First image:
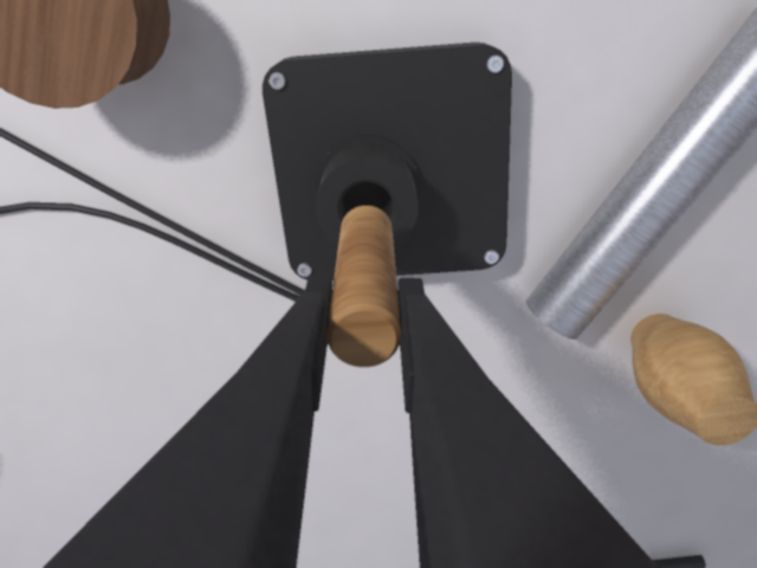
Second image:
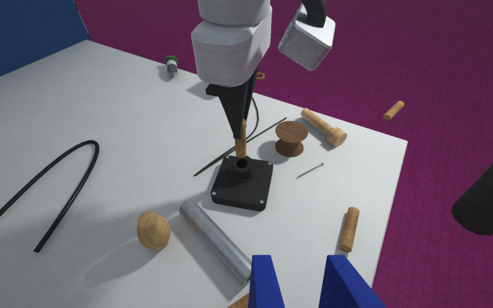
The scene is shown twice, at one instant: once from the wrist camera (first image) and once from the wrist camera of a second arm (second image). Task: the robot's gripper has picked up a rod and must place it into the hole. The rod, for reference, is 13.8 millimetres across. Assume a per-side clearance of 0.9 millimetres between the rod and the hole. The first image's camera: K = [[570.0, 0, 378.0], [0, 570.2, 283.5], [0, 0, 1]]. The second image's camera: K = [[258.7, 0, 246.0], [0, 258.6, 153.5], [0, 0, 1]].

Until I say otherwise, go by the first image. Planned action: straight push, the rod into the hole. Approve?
Yes. It's lined up and straight, so slide it straight in.
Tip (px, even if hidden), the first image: [366, 228]
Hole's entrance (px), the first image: [367, 208]
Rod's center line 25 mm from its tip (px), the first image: [365, 267]
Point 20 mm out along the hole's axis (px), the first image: [366, 233]
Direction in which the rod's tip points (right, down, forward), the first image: [-0.01, -0.44, 0.90]
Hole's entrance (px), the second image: [241, 163]
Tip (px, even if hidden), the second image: [241, 154]
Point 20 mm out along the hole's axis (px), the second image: [240, 152]
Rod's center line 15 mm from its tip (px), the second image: [240, 146]
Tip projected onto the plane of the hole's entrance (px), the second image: [241, 163]
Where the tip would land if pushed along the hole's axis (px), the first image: [367, 208]
